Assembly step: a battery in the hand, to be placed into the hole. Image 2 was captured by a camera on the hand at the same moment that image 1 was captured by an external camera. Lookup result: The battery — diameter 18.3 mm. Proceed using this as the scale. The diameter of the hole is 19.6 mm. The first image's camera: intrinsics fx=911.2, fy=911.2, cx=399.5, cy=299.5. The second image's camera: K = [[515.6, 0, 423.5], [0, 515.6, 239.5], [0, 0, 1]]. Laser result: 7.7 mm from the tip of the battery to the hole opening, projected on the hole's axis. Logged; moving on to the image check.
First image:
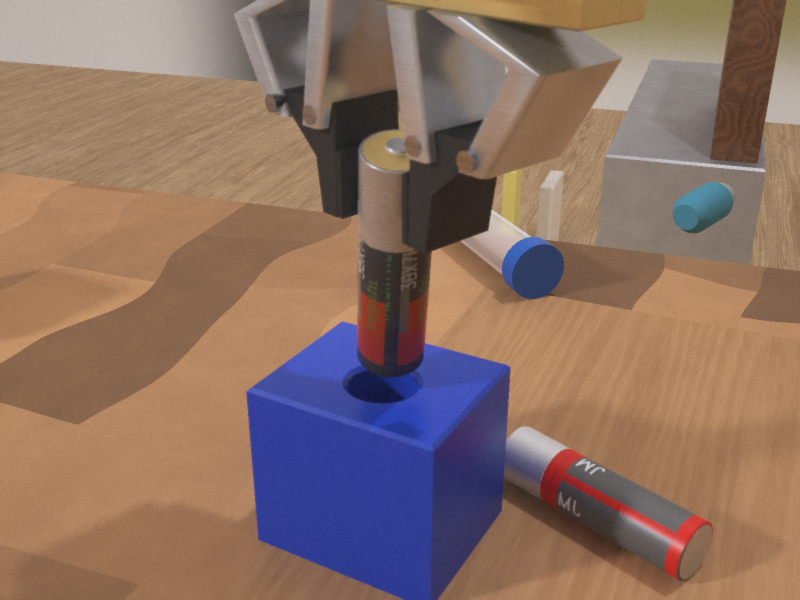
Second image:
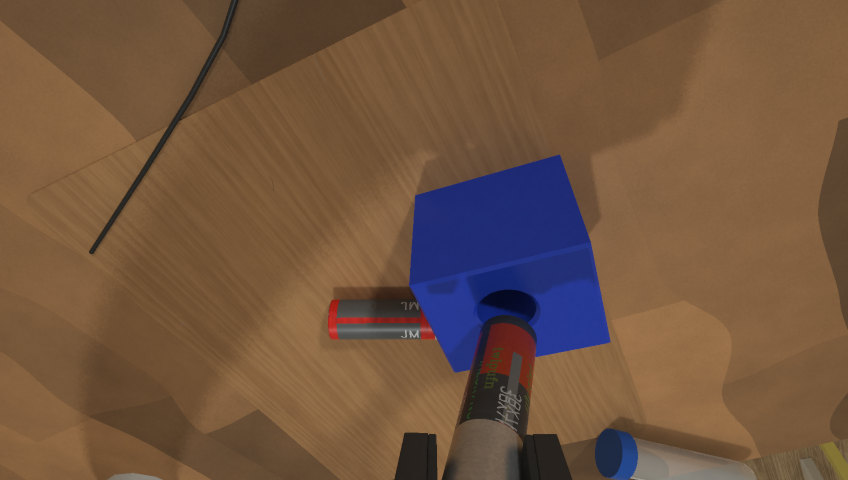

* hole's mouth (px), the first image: x=382, y=381
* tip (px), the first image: x=390, y=353
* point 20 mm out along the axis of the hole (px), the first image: x=382, y=316
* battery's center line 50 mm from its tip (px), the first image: x=396, y=203
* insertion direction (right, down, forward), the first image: [0.00, 0.90, 0.43]
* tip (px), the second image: x=508, y=337
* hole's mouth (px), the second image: x=506, y=313
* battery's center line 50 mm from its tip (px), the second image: x=483, y=470
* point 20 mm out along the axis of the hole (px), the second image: x=513, y=362
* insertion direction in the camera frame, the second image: [0.03, -0.63, 0.77]
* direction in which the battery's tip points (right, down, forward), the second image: [0.26, -0.49, 0.84]
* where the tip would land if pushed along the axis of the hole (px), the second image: x=505, y=319
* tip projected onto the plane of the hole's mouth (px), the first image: x=390, y=378
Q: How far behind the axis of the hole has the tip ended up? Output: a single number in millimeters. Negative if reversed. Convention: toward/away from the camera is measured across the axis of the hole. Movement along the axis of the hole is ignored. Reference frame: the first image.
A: 2
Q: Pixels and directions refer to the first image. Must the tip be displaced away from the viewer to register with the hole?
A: no
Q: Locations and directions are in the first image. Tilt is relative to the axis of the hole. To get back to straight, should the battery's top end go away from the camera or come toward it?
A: Away
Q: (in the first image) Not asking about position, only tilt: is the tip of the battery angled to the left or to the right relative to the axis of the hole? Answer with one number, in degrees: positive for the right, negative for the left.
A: -1.8
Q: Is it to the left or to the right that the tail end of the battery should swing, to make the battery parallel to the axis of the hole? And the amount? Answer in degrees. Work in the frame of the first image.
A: left, 1.8°
